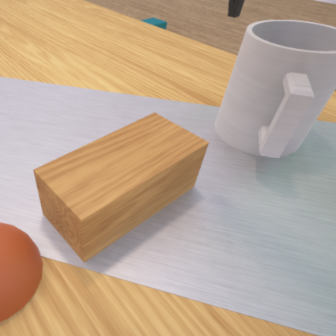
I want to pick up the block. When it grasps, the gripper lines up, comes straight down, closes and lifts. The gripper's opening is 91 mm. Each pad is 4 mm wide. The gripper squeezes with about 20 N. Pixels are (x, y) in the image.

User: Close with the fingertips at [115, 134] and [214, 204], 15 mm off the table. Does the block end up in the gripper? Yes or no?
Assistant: Yes
